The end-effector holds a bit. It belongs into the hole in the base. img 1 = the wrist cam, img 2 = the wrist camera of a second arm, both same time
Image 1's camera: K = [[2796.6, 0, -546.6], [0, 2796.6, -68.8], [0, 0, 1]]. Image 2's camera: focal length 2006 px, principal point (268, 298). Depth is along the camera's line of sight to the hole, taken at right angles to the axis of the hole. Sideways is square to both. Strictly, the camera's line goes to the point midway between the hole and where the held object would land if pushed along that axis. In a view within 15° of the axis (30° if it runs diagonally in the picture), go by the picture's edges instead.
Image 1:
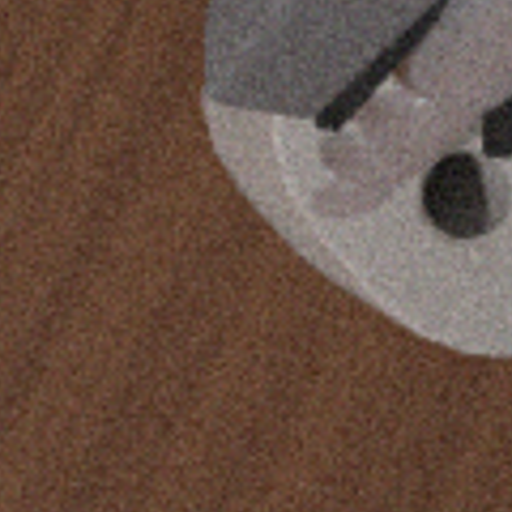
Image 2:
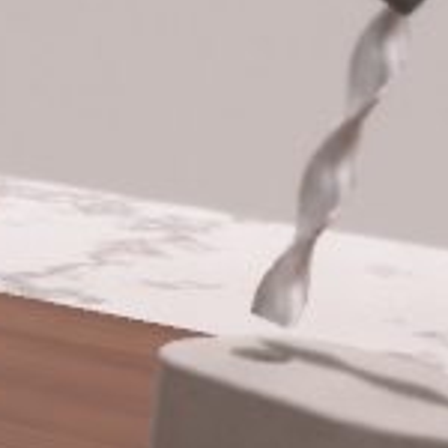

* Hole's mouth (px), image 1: (469, 195)
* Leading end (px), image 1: (343, 180)
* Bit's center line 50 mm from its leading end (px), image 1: (500, 23)
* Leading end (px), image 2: (271, 321)
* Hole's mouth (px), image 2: (262, 355)
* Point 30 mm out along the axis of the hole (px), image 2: (300, 55)
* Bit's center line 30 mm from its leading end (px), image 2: (379, 53)
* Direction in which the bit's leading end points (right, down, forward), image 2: [-0.37, 0.93, 0.03]
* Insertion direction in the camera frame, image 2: [-0.12, 0.98, 0.16]
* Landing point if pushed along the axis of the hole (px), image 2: (269, 340)
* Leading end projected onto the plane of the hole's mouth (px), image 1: (334, 176)

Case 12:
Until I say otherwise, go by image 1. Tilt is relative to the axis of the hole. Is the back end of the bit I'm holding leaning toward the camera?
Yes.

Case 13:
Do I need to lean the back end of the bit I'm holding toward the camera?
No.

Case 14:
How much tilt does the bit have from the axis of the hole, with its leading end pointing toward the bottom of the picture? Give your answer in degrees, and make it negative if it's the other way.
11

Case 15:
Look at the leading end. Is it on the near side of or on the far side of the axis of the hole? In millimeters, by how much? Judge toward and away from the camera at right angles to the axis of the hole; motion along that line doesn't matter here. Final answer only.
Near side, 8 mm

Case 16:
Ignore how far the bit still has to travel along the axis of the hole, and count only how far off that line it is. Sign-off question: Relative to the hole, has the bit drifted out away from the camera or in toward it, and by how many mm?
In toward the camera, 8 mm

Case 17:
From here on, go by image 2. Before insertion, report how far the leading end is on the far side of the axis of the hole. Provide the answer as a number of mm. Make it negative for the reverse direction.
8

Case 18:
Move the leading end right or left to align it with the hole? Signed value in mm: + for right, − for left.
-1
